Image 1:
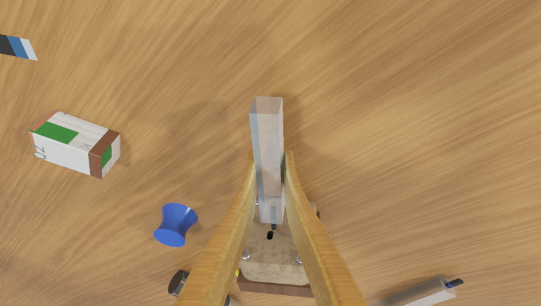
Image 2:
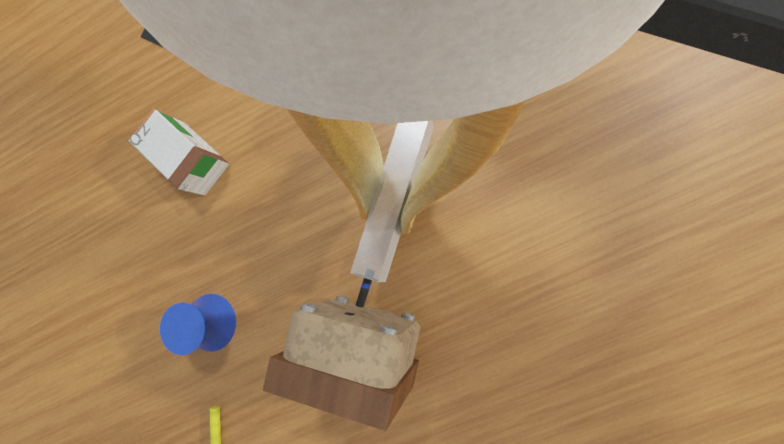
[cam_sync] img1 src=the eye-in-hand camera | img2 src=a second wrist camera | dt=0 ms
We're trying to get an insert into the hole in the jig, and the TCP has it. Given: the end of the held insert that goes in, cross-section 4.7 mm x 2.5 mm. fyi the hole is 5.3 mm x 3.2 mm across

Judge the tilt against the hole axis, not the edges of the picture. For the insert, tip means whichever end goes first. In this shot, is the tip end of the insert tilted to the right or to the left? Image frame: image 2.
It's tilted to the left.
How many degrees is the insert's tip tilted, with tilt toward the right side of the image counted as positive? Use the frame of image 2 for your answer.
-5°
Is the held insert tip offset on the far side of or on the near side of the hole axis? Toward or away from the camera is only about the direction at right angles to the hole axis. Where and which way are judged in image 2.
far side
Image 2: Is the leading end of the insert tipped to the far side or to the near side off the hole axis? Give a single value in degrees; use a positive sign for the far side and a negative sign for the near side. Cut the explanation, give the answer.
-1
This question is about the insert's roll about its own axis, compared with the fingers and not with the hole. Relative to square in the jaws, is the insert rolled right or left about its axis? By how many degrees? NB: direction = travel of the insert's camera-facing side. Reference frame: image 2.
Unclear from this view: somewhere between 35° left and 5° left. I'd look again from closer, or from another side.
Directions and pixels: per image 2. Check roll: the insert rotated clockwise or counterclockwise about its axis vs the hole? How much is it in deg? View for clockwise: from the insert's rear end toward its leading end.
Can't tell exactly from this view: probably between 22° clockwise and 8° counterclockwise. A closer look or another angle would help.
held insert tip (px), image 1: [274, 226]
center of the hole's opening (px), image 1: [270, 235]
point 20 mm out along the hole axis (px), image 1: [264, 211]
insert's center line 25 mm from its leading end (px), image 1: [271, 193]
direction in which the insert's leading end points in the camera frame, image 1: [0.05, 0.77, 0.63]
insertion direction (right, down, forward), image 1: [0.13, 0.74, 0.66]
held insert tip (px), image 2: [359, 306]
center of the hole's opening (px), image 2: [349, 313]
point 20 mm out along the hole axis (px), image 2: [361, 258]
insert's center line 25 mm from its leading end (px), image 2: [380, 239]
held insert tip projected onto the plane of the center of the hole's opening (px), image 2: [357, 314]
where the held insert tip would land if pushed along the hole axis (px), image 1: [274, 229]
